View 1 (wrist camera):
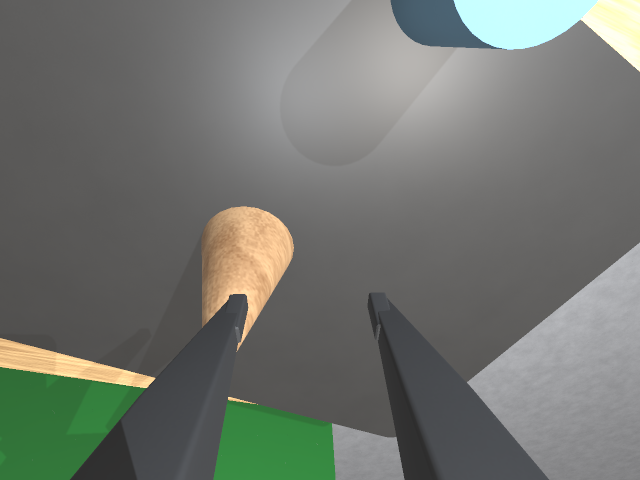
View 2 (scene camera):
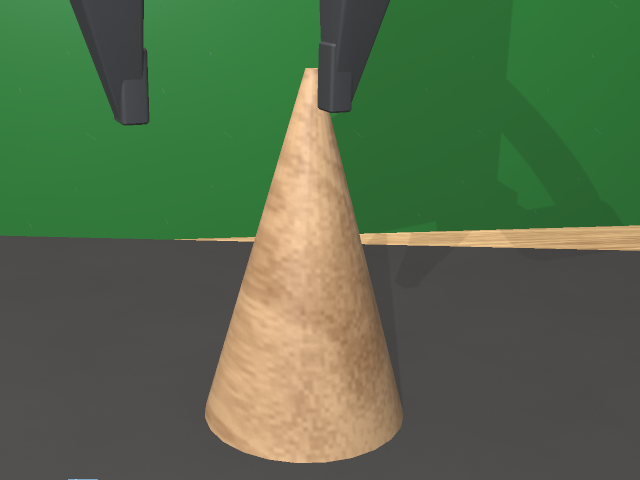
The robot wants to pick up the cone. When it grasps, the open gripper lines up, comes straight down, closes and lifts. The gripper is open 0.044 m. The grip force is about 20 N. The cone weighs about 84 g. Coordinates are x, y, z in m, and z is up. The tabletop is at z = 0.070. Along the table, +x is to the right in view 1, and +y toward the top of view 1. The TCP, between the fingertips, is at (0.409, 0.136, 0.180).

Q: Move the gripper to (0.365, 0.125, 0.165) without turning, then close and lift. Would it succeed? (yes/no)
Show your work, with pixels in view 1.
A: Open fingertips: (150, 299) and (255, 298)
Their height above the table: 0.095 m
Way in: clear.
Between the pads: nothing. They close 0.027 m to the side of it.
Answer: no

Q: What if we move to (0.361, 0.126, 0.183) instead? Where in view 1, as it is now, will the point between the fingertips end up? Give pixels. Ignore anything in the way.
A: (178, 332)

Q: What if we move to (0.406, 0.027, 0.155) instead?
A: (307, 405)

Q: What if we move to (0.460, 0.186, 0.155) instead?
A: (448, 142)

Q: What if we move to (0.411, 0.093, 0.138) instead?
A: (312, 305)
